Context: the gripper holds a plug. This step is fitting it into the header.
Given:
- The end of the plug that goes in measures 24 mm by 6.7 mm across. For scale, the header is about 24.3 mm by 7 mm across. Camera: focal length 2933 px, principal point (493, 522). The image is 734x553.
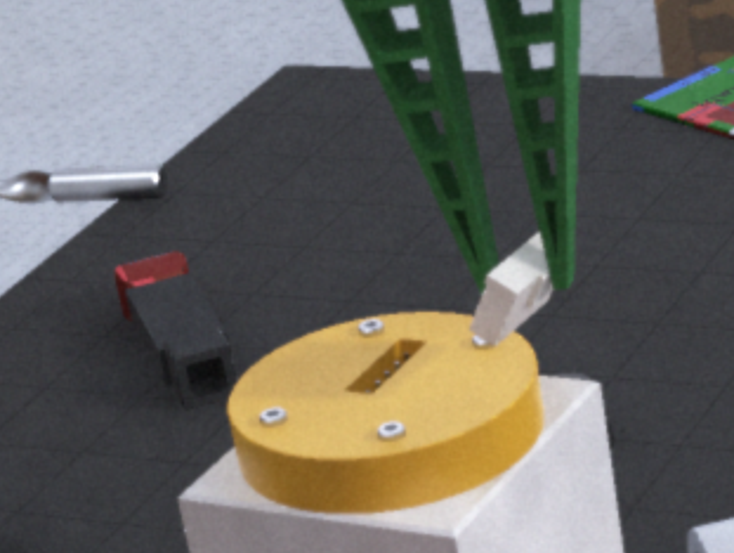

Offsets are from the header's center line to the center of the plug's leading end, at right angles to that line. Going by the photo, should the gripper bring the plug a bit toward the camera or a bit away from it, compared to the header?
A bit away from the camera, 13.3 mm.
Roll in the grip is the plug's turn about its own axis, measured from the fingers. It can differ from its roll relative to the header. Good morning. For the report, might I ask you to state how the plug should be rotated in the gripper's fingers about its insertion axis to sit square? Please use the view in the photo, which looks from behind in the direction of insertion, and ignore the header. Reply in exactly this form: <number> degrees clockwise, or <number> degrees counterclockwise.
16.2 degrees counterclockwise
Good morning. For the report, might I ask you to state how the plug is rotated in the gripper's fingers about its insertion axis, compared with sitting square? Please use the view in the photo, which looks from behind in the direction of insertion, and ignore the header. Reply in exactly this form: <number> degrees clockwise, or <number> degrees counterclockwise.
16.2 degrees clockwise
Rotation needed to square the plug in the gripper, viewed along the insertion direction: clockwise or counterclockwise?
Counterclockwise
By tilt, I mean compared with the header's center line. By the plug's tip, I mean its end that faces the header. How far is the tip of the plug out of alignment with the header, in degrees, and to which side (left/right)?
25.1 degrees, left
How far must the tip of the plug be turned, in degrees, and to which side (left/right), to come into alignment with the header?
25.1 degrees, right
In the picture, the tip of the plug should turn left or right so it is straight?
right
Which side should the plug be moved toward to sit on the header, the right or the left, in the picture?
left
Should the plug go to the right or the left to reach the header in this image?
The left
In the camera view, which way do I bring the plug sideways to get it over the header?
To the left
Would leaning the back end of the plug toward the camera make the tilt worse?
Yes
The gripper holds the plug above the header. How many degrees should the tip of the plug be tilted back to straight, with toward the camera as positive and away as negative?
+14.4°
